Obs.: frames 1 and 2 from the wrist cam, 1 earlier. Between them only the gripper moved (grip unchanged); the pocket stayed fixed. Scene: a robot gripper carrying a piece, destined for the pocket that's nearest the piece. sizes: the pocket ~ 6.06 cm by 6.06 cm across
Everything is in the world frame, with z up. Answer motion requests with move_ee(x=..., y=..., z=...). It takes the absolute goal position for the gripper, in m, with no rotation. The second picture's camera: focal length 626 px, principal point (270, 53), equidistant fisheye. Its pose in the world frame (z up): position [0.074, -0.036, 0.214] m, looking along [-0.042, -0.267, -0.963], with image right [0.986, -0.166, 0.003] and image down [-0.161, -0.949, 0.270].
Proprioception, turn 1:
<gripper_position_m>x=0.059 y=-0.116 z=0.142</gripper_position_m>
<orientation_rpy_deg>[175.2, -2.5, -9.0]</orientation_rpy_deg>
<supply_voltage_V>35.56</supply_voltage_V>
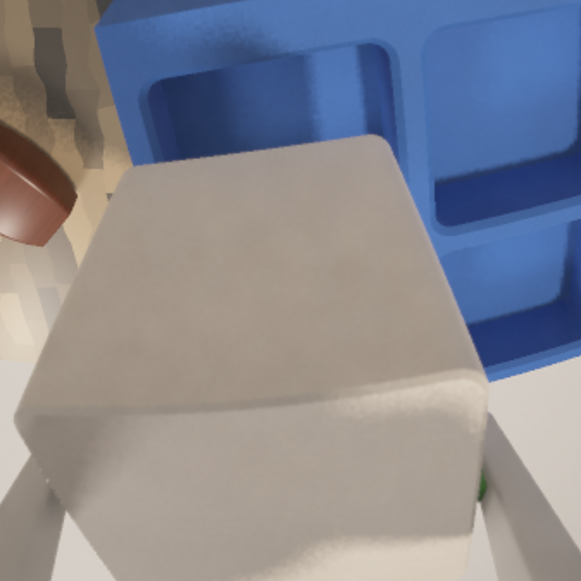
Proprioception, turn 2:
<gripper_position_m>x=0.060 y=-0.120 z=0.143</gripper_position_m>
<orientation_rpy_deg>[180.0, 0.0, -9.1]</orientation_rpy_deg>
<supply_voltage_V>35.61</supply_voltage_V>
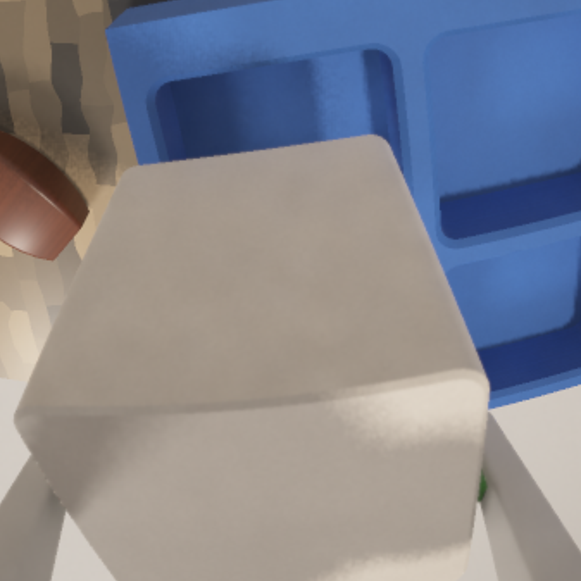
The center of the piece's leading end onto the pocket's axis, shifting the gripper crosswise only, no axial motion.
move_ee(x=0.066, y=-0.111, z=0.143)
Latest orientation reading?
[180.0, 0.0, -9.1]
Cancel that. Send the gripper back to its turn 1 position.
move_ee(x=0.059, y=-0.116, z=0.142)
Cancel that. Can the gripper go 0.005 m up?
move_ee(x=0.060, y=-0.120, z=0.148)
